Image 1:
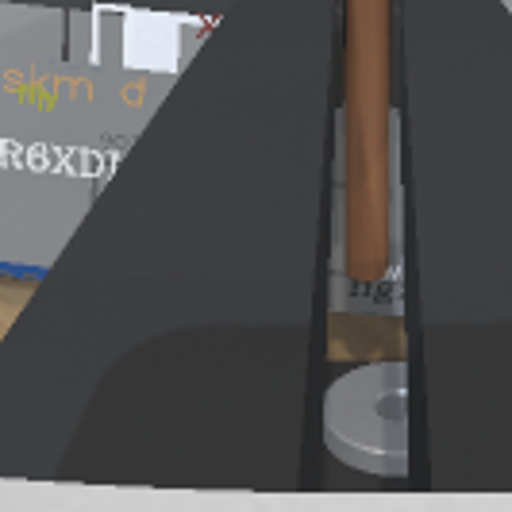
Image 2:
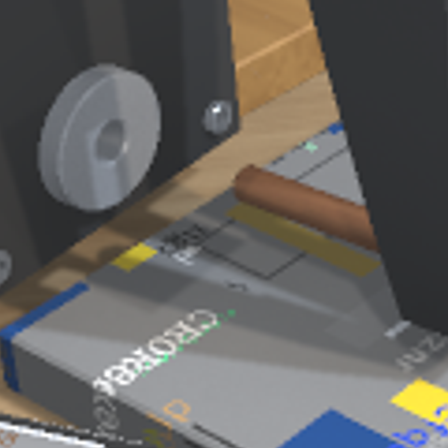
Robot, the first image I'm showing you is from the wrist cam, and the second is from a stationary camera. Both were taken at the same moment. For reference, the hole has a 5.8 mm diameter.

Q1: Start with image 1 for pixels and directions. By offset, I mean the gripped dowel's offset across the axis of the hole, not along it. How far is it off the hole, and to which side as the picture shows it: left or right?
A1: 4.2 mm to the left

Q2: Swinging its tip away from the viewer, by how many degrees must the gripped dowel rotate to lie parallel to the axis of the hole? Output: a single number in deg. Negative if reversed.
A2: 0

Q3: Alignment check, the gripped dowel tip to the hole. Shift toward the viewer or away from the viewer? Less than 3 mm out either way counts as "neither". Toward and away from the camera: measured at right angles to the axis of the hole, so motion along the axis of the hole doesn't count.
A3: neither

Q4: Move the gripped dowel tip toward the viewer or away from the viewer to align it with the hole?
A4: Toward
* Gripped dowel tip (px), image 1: (366, 274)
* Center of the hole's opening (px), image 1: (399, 404)
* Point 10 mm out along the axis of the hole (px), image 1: (400, 341)
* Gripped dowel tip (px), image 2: (242, 181)
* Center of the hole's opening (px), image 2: (112, 142)
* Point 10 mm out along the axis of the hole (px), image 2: (169, 163)
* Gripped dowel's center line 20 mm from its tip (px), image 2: (363, 226)
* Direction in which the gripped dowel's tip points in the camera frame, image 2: [-0.85, -0.27, 0.45]
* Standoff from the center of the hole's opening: 1.85 cm
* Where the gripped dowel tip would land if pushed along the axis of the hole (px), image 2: (136, 142)
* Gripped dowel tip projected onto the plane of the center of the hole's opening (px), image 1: (365, 393)
